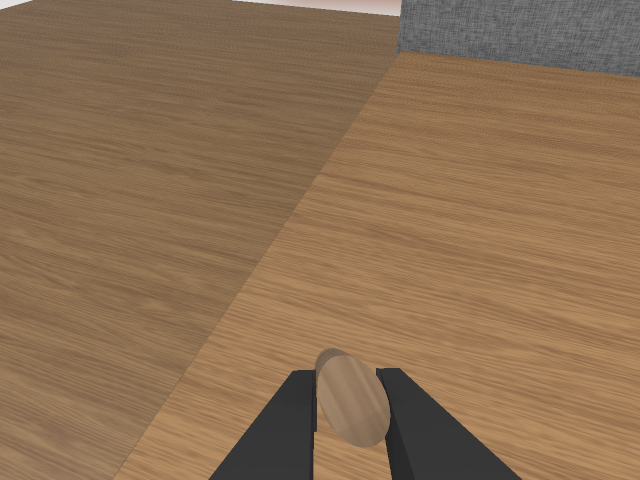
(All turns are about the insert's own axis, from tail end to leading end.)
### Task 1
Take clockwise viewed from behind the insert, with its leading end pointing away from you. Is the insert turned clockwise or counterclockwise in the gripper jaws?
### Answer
Counterclockwise
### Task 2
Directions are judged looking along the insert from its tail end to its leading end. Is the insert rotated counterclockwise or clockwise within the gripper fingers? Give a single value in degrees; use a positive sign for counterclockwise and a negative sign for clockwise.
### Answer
27
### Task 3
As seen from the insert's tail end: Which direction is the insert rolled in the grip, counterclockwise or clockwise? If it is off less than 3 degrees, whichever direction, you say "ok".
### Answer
Counterclockwise
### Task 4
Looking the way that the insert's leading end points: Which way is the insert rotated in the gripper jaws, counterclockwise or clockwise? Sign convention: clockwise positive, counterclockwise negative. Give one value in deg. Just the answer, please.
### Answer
-27
